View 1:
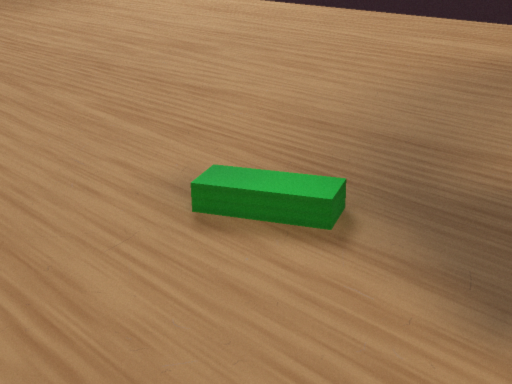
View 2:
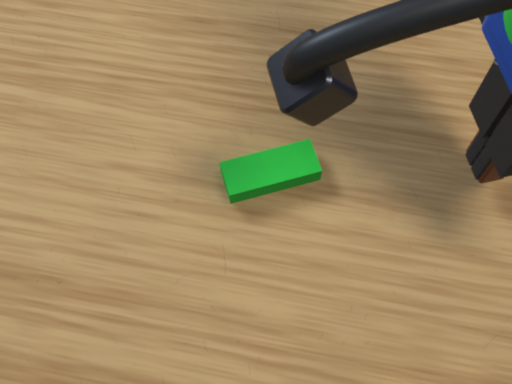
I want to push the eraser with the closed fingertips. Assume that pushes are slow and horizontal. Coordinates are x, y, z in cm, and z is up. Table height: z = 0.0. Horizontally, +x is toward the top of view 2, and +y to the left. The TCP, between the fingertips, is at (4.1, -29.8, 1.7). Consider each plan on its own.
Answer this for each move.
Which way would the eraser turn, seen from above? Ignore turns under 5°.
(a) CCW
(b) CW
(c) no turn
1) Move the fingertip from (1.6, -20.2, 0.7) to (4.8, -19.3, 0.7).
a
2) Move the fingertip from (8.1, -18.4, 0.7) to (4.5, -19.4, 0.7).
b
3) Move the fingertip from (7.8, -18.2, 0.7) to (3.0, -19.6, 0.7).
b
